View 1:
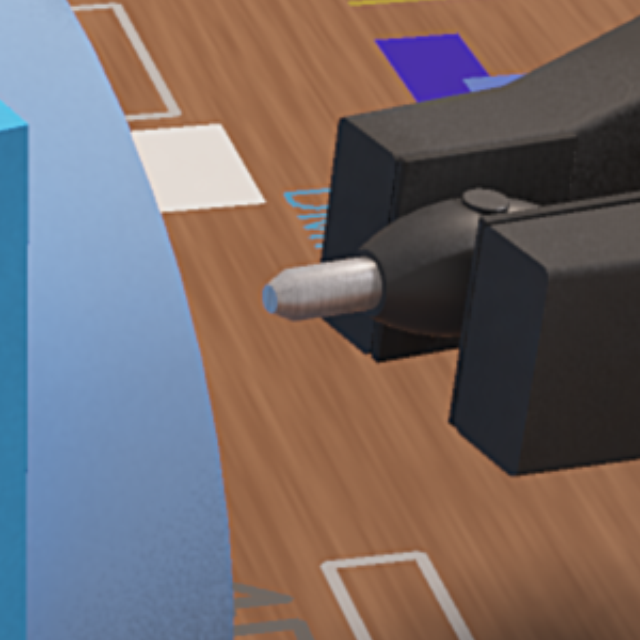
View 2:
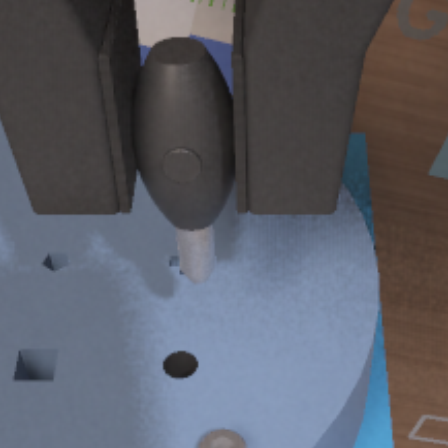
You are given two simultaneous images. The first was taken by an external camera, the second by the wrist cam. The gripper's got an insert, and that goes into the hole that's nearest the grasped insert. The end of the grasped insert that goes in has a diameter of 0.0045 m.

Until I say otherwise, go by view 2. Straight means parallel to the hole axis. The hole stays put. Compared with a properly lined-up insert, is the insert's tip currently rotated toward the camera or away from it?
The tip is rotated 5° toward the camera.

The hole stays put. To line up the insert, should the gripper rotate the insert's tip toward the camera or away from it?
Rotate the tip 5° away from the camera.

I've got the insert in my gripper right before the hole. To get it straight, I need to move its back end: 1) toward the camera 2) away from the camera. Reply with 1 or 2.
1

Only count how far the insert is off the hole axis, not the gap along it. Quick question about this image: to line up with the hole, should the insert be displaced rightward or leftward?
It should be displaced leftward.

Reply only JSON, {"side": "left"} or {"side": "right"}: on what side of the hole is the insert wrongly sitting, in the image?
{"side": "right"}

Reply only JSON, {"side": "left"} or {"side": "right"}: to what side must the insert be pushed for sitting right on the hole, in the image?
{"side": "left"}
